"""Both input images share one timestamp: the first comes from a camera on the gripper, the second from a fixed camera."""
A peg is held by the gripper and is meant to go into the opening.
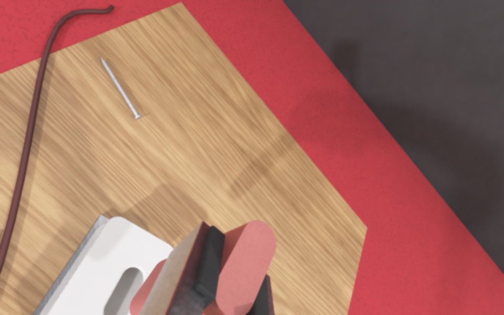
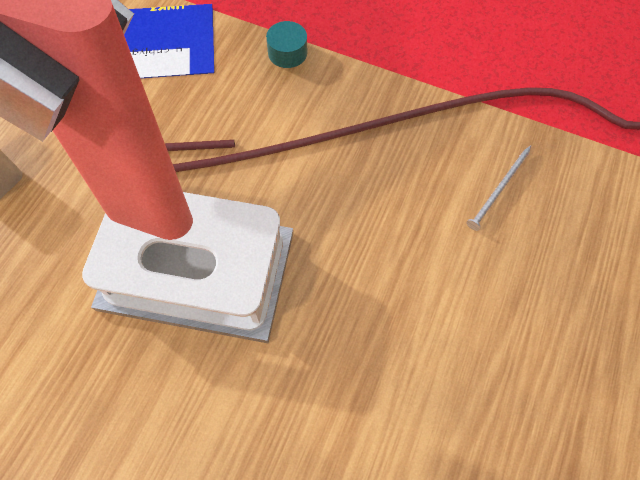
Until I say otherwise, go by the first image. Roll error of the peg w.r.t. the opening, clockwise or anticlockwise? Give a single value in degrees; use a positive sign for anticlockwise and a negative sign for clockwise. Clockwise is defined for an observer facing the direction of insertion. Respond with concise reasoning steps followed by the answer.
Across its tip, its midline runs from (144, 281) to (166, 297)
Matched to the opening, that would run from (143, 283) to (167, 294)
So it's rolled about 10° clockwise
Answer: -10

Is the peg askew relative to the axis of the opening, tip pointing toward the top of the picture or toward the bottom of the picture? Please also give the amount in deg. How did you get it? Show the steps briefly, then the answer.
Tip at (155, 289)
50 mm back along its center line: (198, 277)
If it were straight, that would be at (208, 281)
The difference has a component of 4.9 px toward the top of the picture
At about 2.7 px/mm, that's 4.9 / 2.7 = 1.8 mm
Its tail end leans asin(1.8 / 50) = 2° that way, so its tip points toward the bottom of the picture
Answer: down, 2 deg

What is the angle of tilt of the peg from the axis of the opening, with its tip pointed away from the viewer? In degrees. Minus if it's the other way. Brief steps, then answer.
Tip at (155, 289)
50 mm back along its center line: (198, 277)
If it were straight, that would be at (208, 281)
The difference has a component of 8.8 px toward the viewer
At about 2.19 px/mm, that's 8.8 / 2.19 = 4.0 mm
Its tail end leans asin(4.0 / 50) = 5° that way, so its tip points away from the viewer
Answer: 5

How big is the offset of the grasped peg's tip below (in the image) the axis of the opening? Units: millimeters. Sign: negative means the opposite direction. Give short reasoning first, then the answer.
Tip at (155, 289), opening at (125, 293)
Gap along the axis ≈ 42.3 mm
Pushed straight in, it lands at (125, 293)
Its miss has a component of 0.0 px toward the top of the picture
Scale that way ≈ 1.8 px/mm
Offset = 0.0 / 1.8 = 0.0 mm
Answer: 0.0
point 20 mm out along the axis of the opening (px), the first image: (138, 291)
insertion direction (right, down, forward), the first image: [-0.63, 0.36, 0.68]
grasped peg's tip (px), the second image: (149, 214)
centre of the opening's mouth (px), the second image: (177, 259)
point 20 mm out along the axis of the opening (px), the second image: (165, 239)
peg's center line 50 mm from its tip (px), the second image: (98, 115)
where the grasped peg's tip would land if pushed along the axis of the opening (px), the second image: (177, 259)
